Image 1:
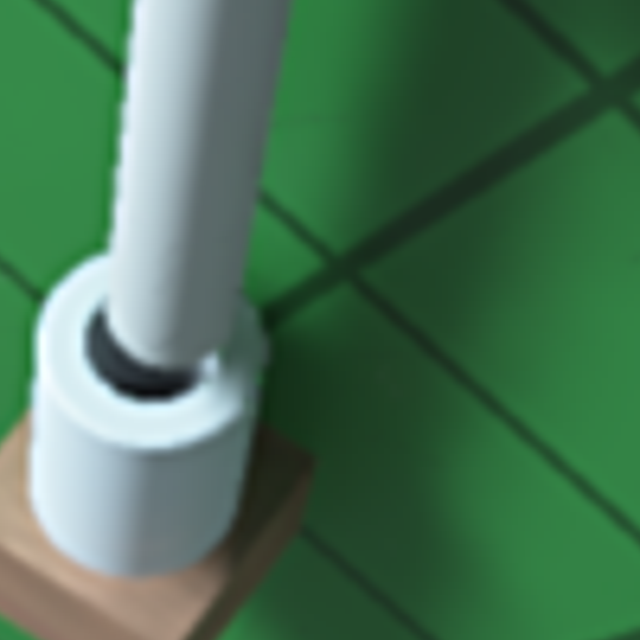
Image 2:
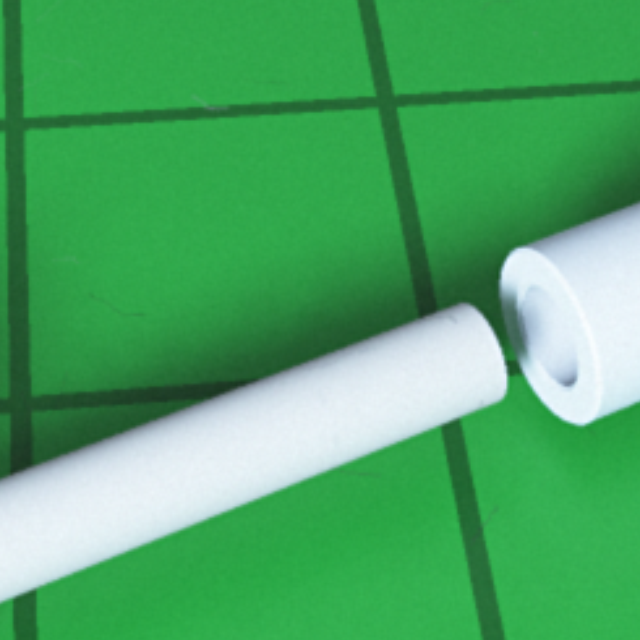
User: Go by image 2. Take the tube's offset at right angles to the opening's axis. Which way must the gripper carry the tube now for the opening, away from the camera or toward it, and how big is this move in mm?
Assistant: Toward the camera, 0.8 mm.

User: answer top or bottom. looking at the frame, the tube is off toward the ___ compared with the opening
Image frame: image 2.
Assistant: top

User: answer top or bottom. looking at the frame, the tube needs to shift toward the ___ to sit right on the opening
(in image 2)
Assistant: bottom
